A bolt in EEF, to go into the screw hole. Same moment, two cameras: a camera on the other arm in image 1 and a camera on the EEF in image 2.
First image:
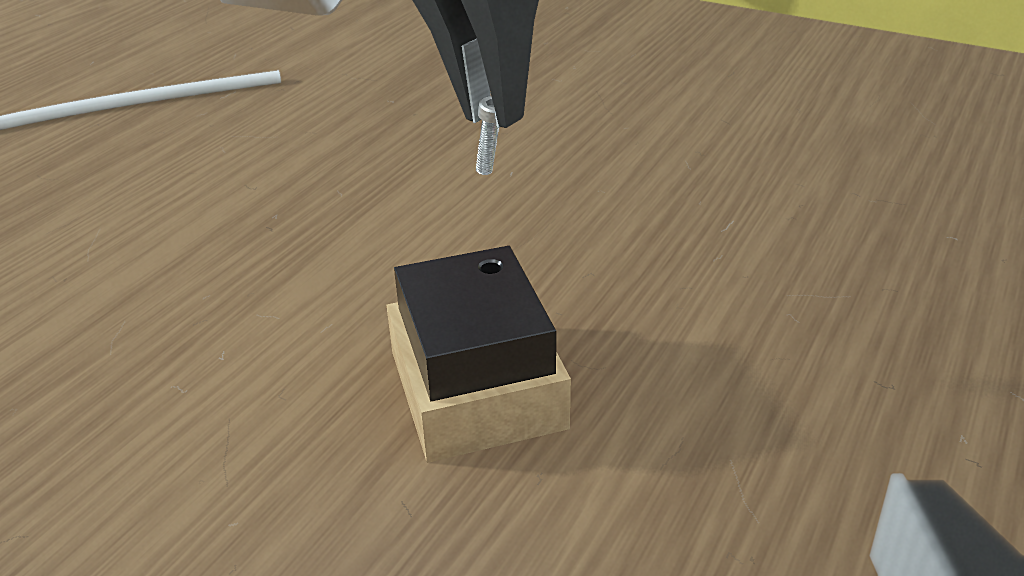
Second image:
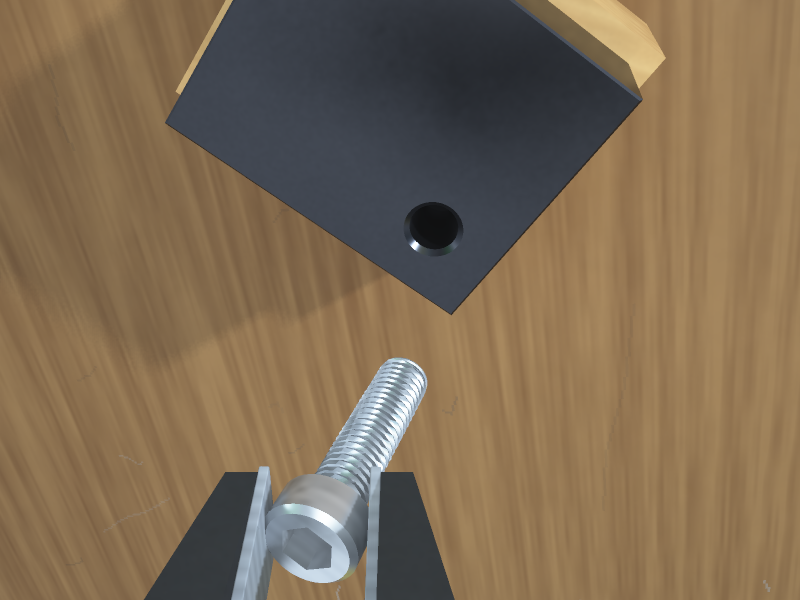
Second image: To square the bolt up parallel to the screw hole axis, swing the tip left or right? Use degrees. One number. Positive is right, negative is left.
-11.0
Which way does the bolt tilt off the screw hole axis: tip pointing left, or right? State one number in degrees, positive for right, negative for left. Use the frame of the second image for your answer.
+11.0
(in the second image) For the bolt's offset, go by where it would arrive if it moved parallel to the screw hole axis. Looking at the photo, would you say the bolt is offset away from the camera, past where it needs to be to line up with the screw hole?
No
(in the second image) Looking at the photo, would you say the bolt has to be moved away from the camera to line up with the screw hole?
Yes
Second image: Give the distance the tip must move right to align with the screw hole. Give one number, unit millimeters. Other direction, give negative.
-0.3
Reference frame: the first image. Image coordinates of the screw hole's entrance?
(490, 266)
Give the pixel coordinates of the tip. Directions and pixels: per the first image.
(484, 170)
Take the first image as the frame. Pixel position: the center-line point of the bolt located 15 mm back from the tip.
(490, 127)
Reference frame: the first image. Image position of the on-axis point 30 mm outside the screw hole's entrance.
(487, 182)
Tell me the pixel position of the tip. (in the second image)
(403, 377)
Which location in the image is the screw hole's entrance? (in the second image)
(433, 229)
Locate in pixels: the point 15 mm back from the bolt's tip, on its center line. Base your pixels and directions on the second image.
(345, 480)
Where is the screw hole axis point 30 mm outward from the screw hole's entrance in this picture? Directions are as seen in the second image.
(405, 357)
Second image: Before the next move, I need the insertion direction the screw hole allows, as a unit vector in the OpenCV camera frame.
[0.13, -0.50, 0.86]
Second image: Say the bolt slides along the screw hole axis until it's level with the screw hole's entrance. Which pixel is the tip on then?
(436, 225)
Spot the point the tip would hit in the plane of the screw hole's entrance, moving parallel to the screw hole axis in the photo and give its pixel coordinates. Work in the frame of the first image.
(488, 266)
